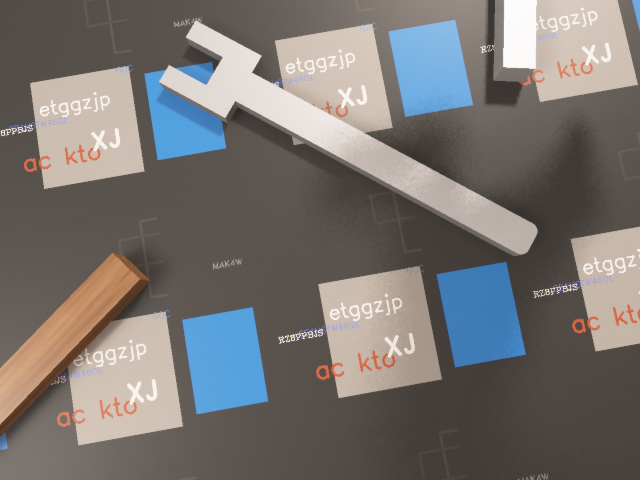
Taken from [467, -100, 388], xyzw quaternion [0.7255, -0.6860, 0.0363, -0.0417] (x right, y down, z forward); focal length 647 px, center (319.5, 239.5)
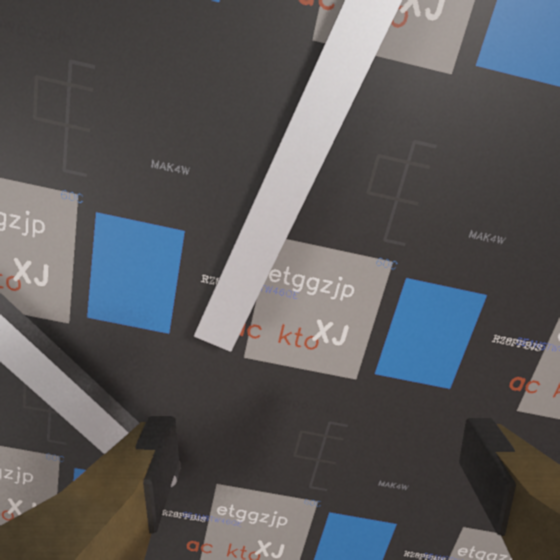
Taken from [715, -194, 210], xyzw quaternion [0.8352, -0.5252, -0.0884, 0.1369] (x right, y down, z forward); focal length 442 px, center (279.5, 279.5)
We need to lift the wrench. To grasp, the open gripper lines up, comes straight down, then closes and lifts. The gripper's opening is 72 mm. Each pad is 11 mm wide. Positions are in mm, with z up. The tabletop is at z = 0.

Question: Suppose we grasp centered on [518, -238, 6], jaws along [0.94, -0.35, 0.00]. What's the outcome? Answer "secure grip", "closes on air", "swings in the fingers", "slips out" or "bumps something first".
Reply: closes on air
